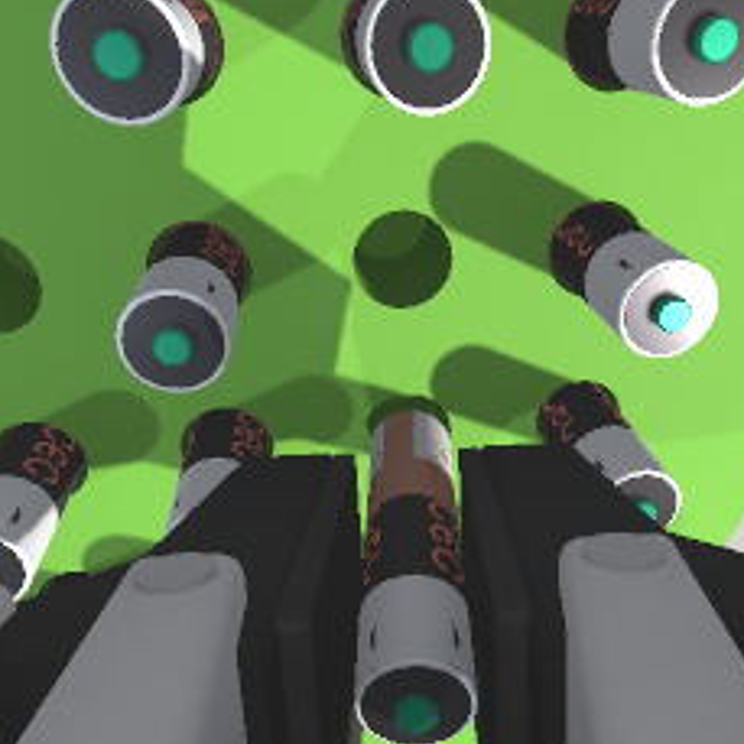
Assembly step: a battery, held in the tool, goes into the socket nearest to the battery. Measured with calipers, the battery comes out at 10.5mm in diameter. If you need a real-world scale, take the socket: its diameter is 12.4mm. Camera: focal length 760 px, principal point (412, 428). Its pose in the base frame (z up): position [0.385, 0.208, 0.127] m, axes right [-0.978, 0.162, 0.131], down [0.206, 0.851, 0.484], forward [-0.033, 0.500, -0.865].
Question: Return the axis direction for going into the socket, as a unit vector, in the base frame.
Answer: [0.00, 0.00, -1.00]

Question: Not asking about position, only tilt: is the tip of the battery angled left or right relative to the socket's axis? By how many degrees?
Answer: Right, 7°

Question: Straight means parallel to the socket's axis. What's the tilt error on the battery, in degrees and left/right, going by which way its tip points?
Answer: 7° right

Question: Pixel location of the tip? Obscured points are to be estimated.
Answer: (410, 443)

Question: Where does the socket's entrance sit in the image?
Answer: (407, 433)

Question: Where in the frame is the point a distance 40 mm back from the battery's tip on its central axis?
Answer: (415, 671)

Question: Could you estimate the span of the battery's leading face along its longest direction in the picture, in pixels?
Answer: 75 px

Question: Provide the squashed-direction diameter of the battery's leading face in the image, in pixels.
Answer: 64 px

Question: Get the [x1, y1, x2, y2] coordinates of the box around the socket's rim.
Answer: [362, 393, 450, 471]

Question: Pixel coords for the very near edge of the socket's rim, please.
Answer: (397, 395)

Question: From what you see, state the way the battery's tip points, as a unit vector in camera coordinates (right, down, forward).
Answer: [-0.01, -0.49, 0.87]

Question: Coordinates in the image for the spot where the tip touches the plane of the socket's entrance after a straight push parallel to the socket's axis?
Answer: (407, 430)

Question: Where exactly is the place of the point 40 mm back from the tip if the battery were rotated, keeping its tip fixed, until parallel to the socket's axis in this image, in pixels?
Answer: (467, 668)
